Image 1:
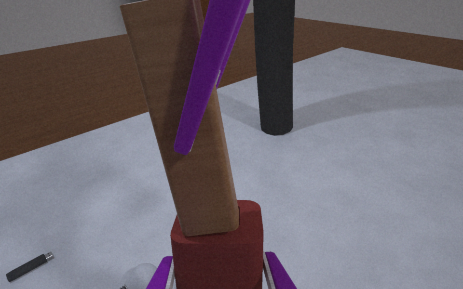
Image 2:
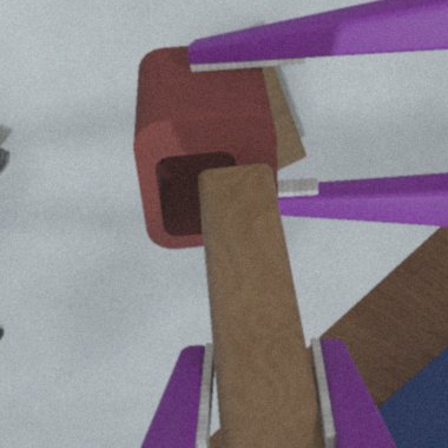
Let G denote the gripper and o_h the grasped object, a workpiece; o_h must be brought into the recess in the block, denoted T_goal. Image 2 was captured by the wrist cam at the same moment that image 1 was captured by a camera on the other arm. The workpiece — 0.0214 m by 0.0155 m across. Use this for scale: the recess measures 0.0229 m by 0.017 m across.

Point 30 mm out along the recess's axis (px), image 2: [204, 304]
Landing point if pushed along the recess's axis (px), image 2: [235, 190]
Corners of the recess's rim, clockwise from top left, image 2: [153, 157], [235, 150], [240, 230], [165, 238]

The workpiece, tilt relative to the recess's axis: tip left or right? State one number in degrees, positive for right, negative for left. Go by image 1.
8

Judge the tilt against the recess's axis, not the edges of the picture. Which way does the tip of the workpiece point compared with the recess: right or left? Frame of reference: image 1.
Right
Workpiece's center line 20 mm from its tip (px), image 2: [247, 278]
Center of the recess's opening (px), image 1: [212, 215]
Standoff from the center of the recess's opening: 3.0 mm
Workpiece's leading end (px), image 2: [236, 199]
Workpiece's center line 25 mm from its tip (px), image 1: [198, 164]
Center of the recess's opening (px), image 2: [198, 195]
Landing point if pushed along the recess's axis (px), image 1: [211, 227]
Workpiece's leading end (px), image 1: [211, 220]
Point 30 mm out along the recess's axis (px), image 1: [209, 149]

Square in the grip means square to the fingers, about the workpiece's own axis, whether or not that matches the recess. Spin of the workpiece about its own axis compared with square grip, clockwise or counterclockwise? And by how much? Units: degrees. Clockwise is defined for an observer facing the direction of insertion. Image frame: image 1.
0°

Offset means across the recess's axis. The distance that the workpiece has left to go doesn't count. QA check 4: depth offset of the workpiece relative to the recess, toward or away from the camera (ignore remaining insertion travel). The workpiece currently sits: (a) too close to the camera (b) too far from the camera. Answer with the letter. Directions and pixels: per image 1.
a

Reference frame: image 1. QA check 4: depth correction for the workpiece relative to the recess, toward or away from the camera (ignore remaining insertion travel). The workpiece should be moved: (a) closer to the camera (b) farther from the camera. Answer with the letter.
b
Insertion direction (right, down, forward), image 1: [0.02, 0.94, 0.35]

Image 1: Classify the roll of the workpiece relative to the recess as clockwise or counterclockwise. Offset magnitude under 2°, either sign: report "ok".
ok

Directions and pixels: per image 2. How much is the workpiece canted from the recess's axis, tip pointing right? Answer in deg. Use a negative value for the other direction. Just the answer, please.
-1

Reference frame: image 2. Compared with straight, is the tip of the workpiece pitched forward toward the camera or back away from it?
The tip is pitched forward toward the camera.

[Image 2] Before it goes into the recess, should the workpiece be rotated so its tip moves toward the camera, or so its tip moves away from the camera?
It should be rotated so its tip moves away from the camera.
